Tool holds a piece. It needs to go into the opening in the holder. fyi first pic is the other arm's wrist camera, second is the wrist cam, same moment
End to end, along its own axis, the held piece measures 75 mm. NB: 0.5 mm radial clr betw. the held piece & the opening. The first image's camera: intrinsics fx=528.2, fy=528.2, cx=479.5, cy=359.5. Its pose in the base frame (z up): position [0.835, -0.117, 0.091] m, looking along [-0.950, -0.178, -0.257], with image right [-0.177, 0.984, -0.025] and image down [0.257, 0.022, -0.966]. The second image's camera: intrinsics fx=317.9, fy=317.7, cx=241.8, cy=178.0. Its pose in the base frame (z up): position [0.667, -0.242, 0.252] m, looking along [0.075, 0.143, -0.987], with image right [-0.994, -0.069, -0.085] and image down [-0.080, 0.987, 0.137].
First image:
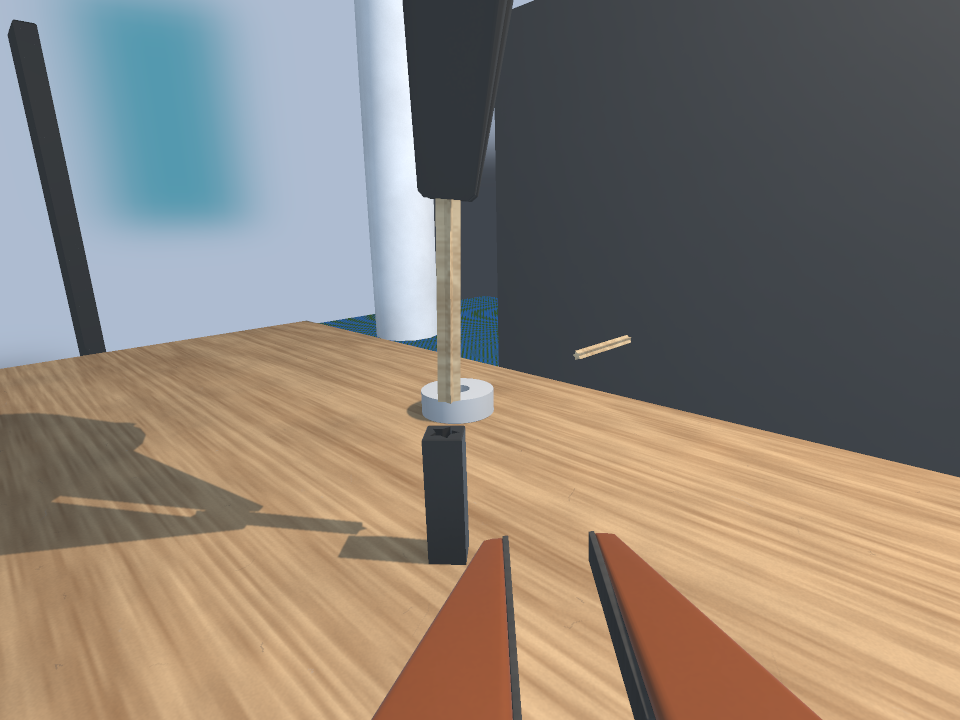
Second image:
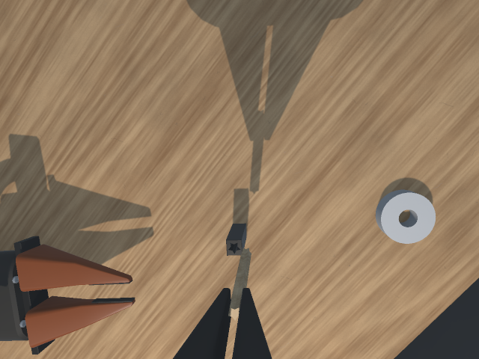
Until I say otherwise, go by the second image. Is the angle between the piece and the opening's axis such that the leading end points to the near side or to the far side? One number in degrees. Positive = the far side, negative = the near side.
-2
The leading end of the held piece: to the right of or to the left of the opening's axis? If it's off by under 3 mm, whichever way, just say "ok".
right
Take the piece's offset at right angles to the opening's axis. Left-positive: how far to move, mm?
9 mm
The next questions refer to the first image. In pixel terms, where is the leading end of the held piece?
[448, 400]
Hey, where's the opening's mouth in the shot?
[443, 432]
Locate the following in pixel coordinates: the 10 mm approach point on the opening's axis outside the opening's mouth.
[442, 401]
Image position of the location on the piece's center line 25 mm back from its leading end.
[447, 324]
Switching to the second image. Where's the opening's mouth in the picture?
[234, 247]
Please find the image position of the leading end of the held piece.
[246, 251]
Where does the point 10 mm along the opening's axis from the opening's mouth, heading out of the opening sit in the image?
[232, 252]
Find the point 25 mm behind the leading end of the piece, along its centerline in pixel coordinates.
[243, 267]
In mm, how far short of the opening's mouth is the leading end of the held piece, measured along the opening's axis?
7 mm
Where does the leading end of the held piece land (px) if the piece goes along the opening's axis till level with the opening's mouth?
[246, 248]
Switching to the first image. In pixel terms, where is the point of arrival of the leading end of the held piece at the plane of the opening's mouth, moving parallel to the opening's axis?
[449, 421]
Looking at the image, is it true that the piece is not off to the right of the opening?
No
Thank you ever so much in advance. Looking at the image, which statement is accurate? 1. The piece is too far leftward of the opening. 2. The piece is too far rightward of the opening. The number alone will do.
2
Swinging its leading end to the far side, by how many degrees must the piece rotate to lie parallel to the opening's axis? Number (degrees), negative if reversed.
0
